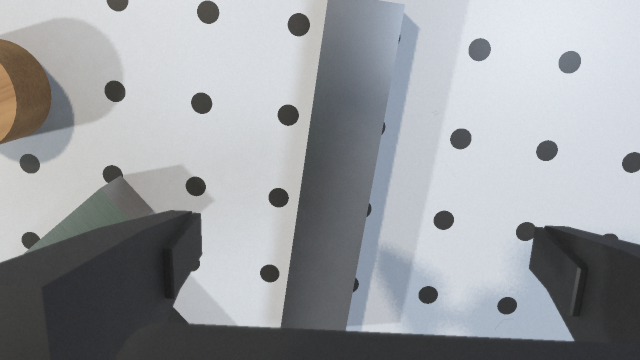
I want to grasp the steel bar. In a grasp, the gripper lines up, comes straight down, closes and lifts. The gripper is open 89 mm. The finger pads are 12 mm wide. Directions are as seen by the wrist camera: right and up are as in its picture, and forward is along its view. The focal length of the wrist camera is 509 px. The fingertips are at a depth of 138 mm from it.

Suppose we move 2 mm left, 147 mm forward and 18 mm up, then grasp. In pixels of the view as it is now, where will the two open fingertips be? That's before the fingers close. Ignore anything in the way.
(258, 173) and (417, 180)

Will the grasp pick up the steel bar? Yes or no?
Yes
